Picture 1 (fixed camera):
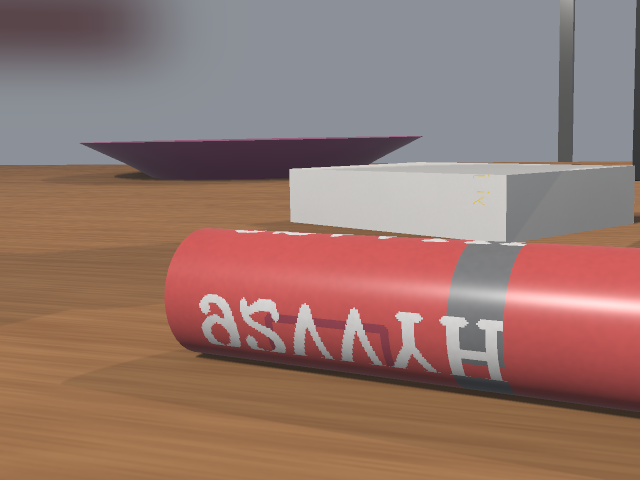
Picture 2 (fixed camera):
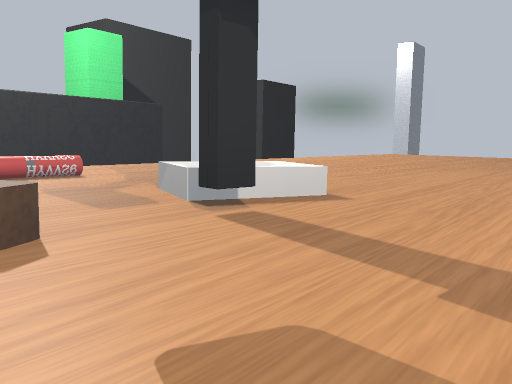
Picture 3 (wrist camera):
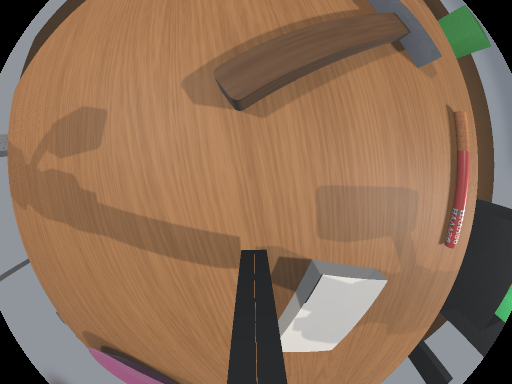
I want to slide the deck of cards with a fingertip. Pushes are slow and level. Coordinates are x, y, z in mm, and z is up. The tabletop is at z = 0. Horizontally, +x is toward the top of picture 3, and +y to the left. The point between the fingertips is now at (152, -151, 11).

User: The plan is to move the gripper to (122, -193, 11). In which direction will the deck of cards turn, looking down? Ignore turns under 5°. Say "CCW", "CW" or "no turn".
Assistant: CW
